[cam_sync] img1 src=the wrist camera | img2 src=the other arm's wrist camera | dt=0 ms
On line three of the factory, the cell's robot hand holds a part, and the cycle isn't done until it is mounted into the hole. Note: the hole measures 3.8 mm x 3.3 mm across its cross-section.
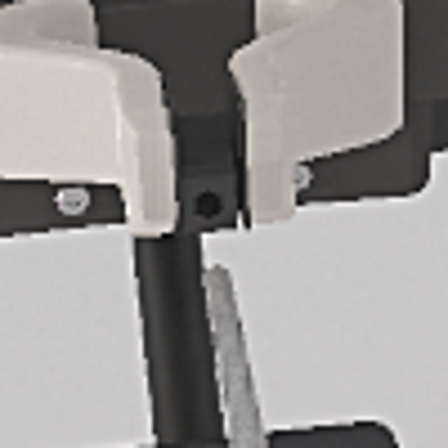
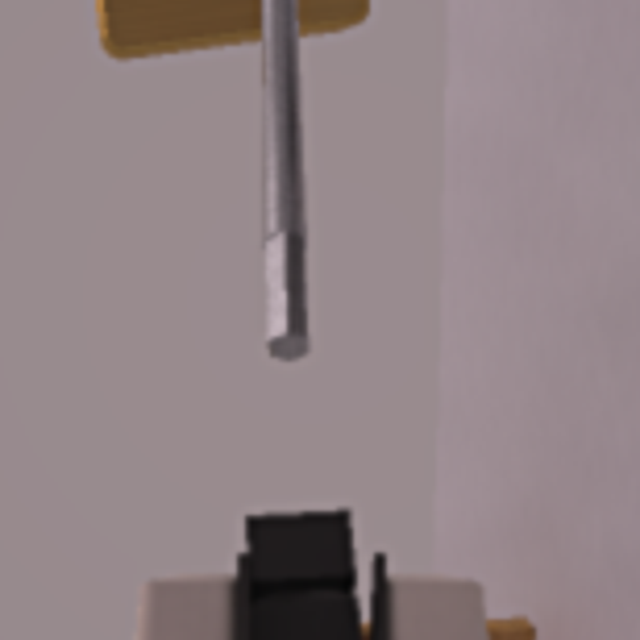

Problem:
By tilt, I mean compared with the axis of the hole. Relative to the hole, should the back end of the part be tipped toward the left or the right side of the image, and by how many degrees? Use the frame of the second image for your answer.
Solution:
Toward the left side, 2 degrees
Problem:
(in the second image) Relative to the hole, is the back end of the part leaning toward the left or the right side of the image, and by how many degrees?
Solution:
Toward the right side, 2 degrees
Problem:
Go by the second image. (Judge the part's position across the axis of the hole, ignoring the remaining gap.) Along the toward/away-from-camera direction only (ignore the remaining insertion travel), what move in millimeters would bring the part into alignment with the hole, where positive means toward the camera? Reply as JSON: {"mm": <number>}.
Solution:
{"mm": -2.7}
